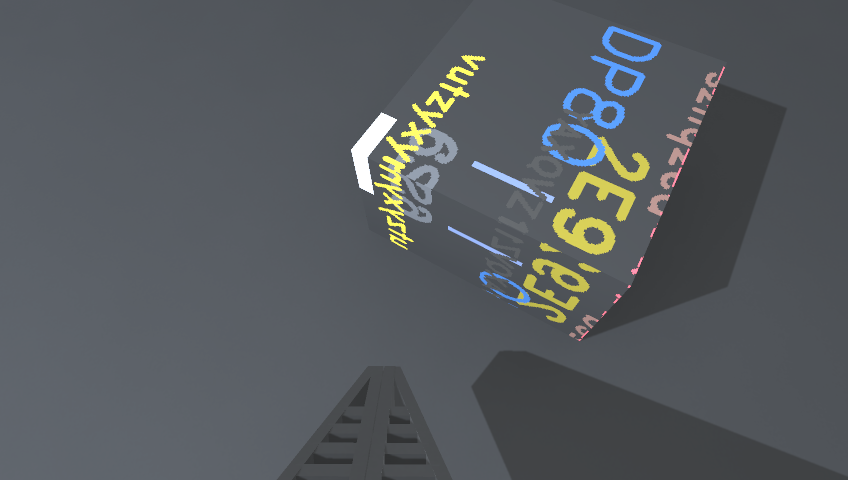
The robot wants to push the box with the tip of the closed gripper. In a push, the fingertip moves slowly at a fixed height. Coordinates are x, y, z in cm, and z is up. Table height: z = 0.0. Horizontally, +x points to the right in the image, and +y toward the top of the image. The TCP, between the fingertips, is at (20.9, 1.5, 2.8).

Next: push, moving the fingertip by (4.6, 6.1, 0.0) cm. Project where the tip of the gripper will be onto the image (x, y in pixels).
(559, 160)

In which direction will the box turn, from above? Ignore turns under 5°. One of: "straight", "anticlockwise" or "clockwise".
anticlockwise

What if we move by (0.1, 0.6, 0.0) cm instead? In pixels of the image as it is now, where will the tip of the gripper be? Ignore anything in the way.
(389, 357)

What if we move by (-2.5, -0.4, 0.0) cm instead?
(268, 402)

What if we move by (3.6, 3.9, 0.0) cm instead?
(533, 230)

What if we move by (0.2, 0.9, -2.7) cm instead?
(401, 372)

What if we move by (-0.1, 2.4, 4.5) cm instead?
(364, 174)

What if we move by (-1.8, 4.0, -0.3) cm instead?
(324, 232)

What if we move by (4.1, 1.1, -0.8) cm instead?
(557, 346)
